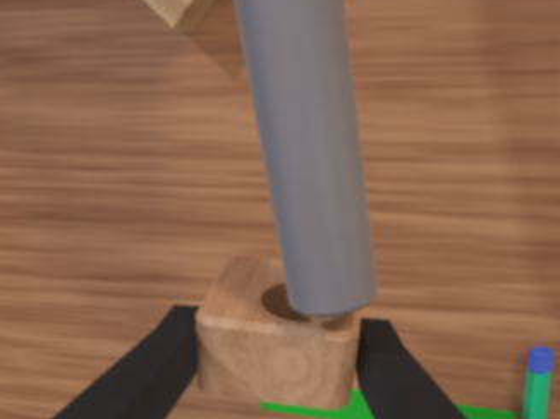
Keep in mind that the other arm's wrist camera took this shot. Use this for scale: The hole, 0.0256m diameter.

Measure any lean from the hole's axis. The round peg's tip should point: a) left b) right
a
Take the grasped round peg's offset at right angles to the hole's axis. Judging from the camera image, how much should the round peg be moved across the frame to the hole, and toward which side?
8 mm toward the left
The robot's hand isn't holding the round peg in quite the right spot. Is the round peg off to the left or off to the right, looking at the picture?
It's off to the right.
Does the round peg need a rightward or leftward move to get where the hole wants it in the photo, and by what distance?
Leftward, 8 mm
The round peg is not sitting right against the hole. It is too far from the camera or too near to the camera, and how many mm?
Too near to the camera, by 15 mm.
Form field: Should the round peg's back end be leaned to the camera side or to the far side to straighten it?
The back end should be leaned 5° to the camera side.
